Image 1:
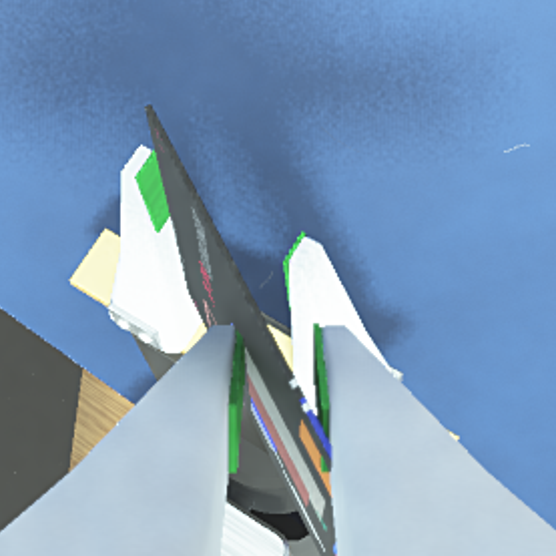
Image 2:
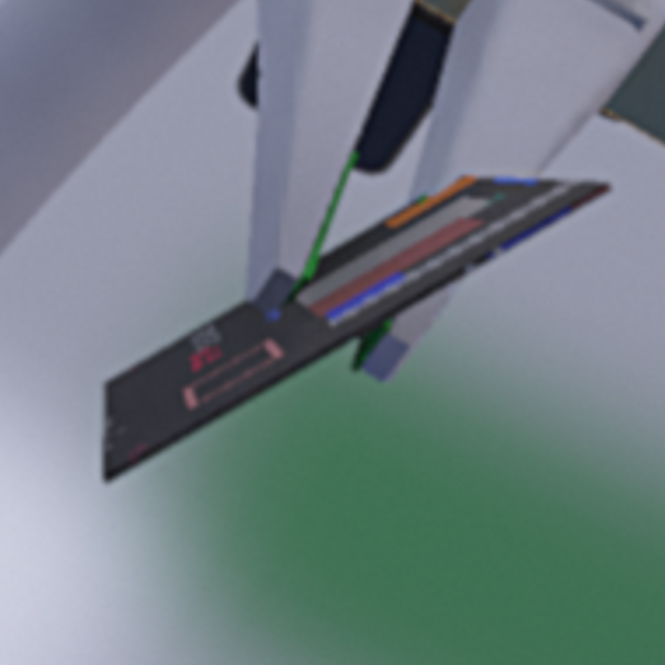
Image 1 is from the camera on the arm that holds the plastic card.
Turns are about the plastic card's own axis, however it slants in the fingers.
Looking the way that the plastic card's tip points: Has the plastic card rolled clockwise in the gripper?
No
